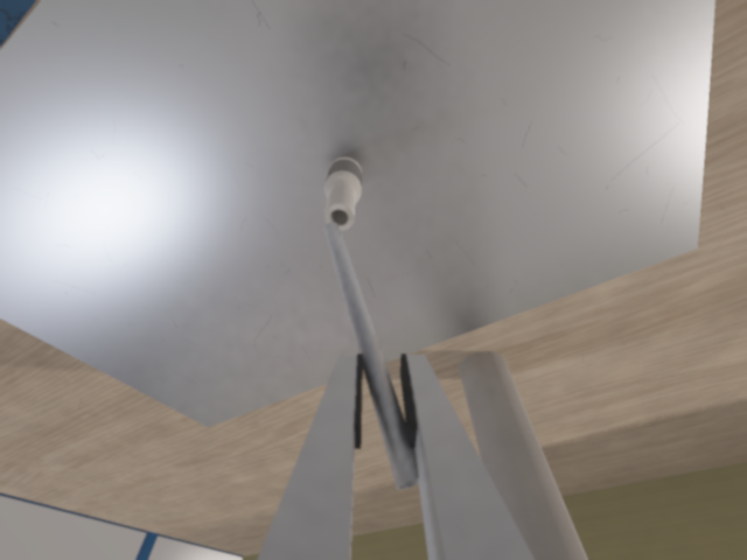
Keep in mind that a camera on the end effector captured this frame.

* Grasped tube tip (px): (331, 228)
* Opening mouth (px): (339, 217)
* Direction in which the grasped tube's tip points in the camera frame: [-0.27, -0.68, 0.68]
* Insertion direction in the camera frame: [-0.01, -0.63, 0.78]
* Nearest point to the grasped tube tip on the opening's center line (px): (338, 224)
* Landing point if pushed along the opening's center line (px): (332, 222)

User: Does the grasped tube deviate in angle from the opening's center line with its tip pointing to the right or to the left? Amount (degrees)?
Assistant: Left, 15.5 degrees

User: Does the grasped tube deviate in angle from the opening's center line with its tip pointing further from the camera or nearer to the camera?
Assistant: Nearer

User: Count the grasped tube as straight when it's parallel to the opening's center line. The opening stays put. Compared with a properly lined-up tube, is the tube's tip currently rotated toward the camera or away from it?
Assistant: The tip is rotated 2.7° toward the camera.

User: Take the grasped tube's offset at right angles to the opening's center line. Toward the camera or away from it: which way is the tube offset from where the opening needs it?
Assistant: Away
